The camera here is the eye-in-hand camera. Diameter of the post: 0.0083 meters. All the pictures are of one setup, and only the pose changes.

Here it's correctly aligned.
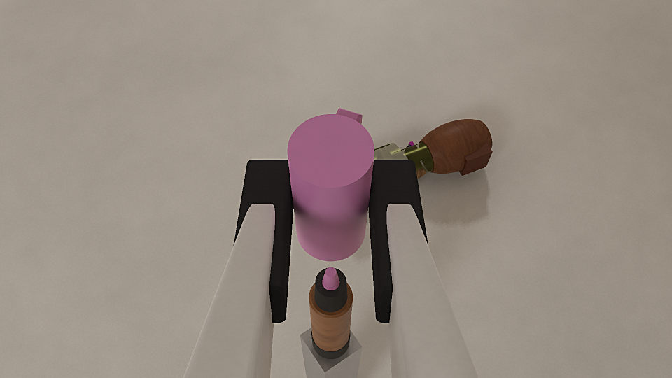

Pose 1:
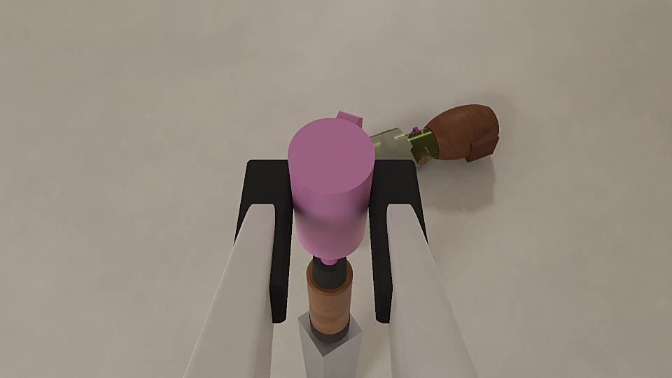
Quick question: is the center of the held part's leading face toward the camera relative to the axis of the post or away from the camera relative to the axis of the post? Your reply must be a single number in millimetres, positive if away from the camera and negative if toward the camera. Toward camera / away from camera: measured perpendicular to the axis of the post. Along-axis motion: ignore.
-1.3

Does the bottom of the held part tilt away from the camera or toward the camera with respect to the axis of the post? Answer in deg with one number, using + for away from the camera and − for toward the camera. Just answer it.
3
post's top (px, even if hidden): x=329, y=244

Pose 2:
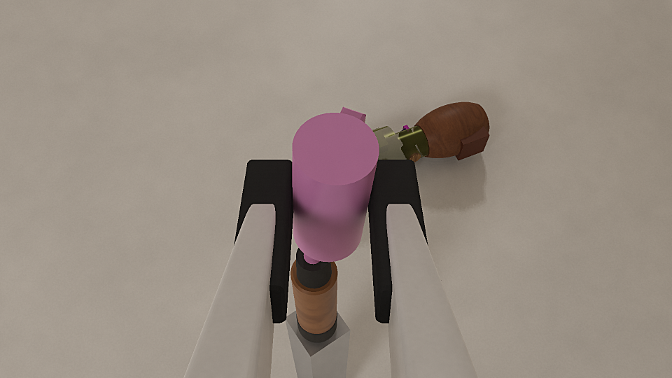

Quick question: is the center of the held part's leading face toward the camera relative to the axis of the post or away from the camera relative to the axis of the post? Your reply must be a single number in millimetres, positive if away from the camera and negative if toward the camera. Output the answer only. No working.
-2.1

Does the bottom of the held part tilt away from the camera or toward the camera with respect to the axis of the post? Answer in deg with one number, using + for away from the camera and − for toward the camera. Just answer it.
-1
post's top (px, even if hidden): x=312, y=243

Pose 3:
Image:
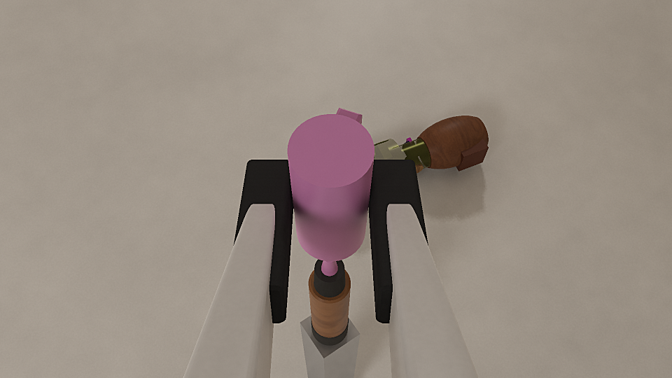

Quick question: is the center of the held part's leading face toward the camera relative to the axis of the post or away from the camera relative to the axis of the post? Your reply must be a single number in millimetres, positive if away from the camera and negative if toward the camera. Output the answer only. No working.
-5.3

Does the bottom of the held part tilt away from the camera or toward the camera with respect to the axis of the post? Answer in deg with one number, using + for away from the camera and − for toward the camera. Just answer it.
0
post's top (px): x=329, y=257

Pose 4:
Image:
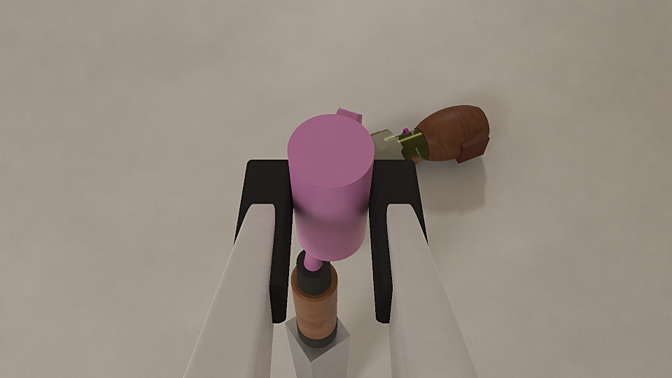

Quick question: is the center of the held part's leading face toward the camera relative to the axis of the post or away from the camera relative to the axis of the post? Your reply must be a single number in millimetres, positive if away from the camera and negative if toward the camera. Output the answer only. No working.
-0.5

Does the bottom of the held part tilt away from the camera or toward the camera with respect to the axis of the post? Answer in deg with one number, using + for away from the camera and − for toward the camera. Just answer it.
0
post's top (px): x=312, y=250

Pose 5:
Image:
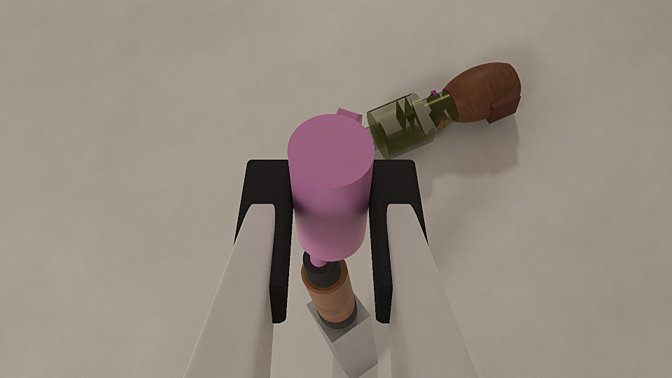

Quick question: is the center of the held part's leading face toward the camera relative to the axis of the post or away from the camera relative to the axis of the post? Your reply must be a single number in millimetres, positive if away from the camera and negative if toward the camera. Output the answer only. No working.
-1.3

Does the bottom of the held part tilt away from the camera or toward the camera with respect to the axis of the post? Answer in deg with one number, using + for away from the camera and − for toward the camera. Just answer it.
-3
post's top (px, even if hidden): x=315, y=248

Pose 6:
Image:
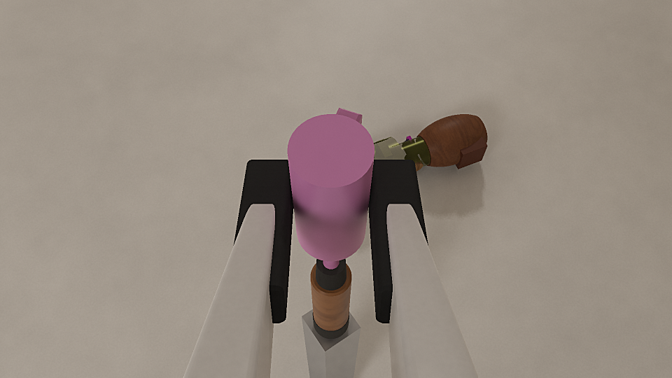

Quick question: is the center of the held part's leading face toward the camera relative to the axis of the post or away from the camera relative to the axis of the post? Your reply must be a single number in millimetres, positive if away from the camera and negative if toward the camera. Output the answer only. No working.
-8.1

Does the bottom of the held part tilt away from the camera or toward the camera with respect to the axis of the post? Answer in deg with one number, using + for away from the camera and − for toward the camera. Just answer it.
0
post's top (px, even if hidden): x=331, y=251
